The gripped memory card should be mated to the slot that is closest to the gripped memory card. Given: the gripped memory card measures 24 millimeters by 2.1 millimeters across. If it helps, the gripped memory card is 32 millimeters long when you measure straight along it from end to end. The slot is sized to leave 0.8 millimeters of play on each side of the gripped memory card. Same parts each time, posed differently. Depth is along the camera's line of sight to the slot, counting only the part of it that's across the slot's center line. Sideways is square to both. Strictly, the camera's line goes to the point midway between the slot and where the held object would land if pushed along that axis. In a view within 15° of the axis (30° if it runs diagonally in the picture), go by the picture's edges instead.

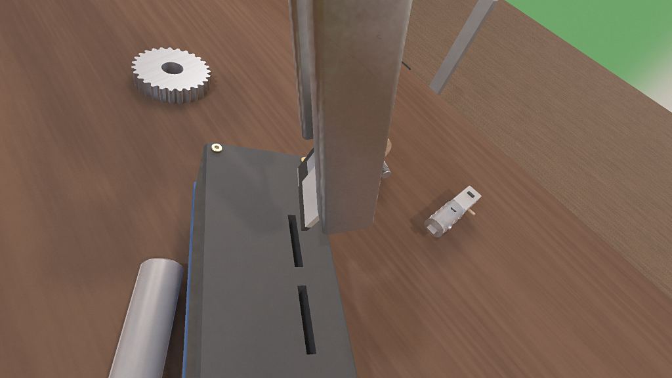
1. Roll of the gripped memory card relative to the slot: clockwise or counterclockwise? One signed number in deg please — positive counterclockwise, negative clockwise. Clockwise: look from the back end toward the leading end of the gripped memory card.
0

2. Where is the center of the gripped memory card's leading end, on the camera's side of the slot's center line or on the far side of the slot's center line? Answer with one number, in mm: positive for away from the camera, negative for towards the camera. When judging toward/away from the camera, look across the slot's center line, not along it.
-5.8

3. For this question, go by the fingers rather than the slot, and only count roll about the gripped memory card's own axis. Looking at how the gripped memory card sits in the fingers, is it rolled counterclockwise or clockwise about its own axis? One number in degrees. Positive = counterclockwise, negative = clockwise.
0

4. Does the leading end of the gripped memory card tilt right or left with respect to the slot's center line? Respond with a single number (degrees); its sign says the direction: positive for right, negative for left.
-7
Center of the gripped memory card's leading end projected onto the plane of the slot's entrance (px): [277, 242]
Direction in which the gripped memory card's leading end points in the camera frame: [-0.43, 0.41, 0.81]

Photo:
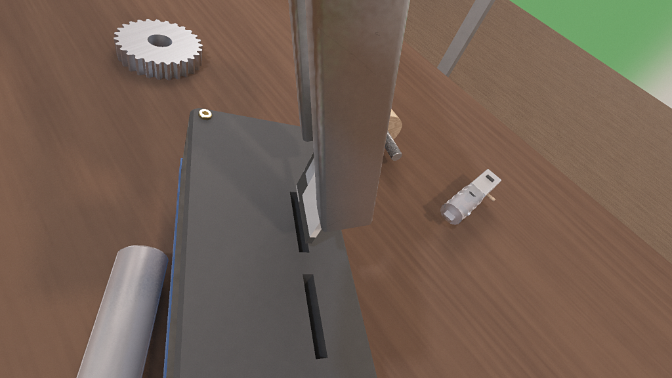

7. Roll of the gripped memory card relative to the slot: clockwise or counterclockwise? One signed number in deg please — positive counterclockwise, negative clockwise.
0

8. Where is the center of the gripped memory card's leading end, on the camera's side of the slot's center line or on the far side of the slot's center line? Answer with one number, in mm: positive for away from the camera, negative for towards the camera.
0.0

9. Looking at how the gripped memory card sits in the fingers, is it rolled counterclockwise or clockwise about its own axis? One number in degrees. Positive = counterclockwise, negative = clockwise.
0

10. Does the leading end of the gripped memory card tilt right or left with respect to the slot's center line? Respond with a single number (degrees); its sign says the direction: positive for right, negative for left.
0
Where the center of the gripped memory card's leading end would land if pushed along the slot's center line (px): [299, 220]
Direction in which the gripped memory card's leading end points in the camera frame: [-0.40, 0.61, 0.68]

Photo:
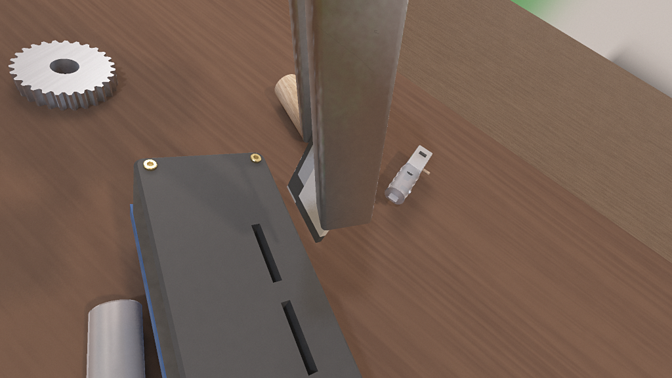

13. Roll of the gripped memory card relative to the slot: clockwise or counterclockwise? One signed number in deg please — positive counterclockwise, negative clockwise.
3

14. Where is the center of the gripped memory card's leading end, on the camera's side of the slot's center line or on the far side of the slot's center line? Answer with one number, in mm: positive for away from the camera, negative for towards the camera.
4.2

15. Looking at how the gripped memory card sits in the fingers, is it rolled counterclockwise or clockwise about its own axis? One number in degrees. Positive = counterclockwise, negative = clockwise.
18

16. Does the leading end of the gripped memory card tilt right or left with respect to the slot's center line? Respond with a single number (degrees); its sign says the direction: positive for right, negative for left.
0
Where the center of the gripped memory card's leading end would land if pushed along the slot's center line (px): [281, 249]
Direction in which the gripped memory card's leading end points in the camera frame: [-0.40, 0.61, 0.69]

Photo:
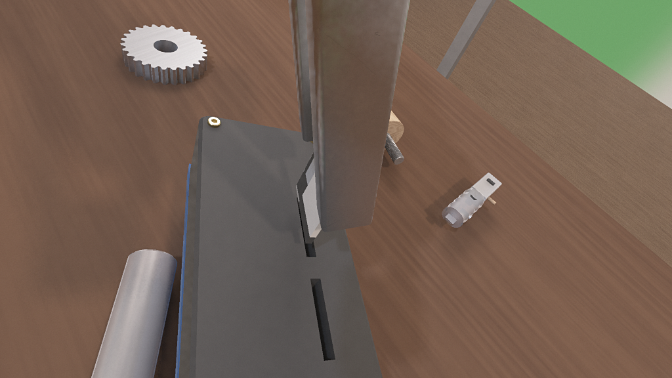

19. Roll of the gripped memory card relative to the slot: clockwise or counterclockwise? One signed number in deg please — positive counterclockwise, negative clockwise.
0

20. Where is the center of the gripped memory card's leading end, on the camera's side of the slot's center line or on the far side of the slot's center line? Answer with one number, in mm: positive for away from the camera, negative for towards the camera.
-2.2

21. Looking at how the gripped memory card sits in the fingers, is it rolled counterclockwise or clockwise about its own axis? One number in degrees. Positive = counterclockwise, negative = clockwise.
0

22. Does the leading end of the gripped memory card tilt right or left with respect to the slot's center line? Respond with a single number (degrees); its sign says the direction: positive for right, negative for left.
0
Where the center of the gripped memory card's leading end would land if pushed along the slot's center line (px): [296, 225]
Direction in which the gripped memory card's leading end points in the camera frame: [-0.40, 0.61, 0.68]

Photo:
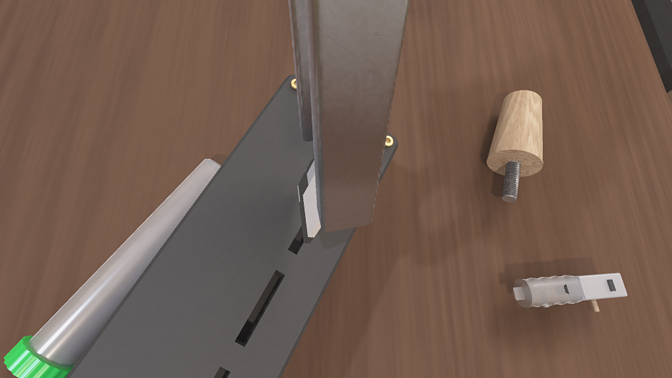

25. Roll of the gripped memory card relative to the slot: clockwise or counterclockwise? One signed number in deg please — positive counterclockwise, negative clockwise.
29

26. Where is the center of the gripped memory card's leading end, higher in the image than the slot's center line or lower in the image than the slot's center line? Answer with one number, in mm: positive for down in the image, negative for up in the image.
-1.2

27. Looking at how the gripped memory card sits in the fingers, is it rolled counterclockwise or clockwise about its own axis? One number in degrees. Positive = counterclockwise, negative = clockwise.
-3

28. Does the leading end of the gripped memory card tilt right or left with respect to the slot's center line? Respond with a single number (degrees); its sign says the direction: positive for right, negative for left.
-9
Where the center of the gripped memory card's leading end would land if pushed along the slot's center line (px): [299, 218]
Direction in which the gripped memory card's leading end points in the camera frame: [-0.40, 0.61, 0.68]

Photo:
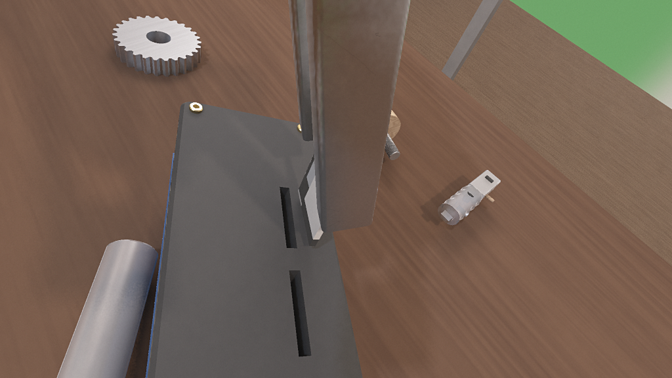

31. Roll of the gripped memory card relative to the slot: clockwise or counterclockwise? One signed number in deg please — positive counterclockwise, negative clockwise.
1

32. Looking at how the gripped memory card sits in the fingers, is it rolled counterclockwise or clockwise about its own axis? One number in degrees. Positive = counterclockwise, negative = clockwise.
0

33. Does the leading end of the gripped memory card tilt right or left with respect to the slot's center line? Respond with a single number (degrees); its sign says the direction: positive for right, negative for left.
3
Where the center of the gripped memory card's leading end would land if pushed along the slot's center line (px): [303, 221]
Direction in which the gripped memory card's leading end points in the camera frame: [-0.35, 0.66, 0.67]

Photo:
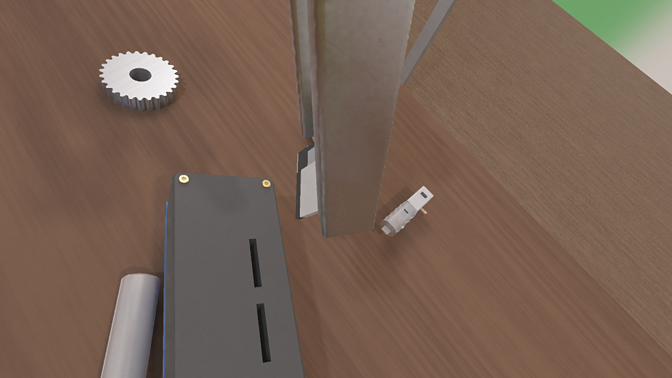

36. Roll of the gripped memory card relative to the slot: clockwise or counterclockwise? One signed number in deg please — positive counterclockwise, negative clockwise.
-4

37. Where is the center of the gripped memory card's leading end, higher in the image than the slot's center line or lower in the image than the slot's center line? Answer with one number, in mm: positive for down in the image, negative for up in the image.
-0.5

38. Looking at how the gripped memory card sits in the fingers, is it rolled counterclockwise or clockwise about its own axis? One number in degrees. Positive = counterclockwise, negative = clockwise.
0

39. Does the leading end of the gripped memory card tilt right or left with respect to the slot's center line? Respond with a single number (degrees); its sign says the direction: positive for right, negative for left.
-5
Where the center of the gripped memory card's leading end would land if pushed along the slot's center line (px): [250, 260]
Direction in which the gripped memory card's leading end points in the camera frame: [-0.48, 0.20, 0.86]

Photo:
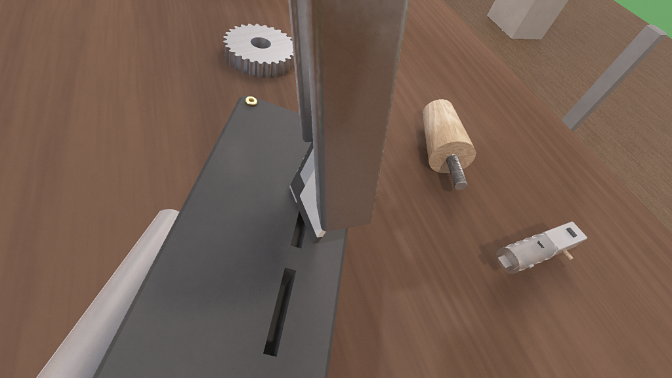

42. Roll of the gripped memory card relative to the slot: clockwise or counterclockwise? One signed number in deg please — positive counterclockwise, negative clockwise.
31

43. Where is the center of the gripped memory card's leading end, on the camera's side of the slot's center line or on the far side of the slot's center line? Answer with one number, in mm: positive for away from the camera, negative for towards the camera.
0.3

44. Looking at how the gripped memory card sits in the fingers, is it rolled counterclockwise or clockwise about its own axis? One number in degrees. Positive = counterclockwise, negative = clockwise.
12

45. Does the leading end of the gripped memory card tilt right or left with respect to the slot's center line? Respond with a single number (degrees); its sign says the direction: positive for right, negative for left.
-3
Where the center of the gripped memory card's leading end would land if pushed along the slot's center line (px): [302, 214]
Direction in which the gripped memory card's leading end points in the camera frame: [-0.40, 0.61, 0.68]
